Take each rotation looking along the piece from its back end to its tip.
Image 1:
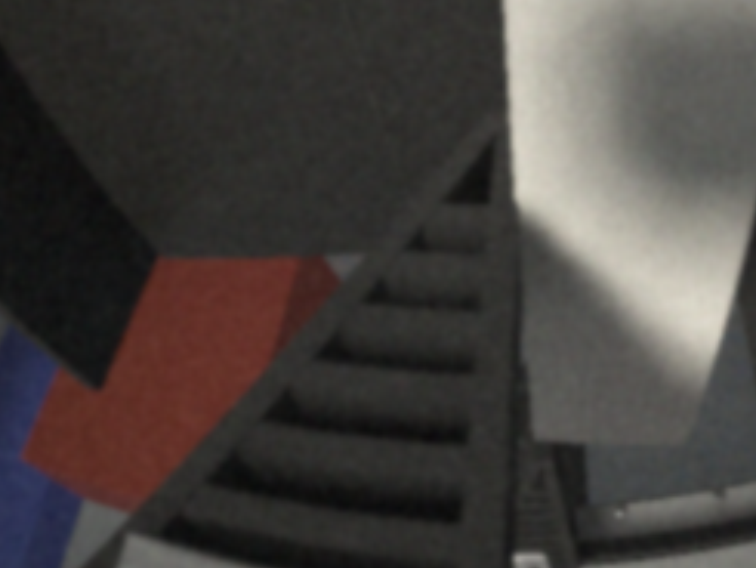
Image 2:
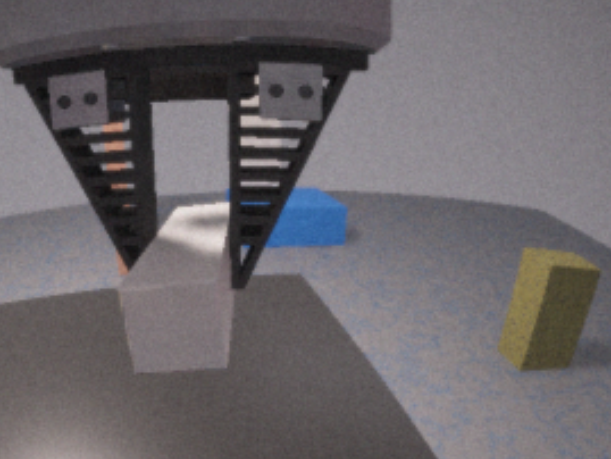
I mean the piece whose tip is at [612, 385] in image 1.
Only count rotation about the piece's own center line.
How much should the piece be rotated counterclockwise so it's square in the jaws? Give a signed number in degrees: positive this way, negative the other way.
6

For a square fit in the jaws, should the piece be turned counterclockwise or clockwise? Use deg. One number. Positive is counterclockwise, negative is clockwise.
6
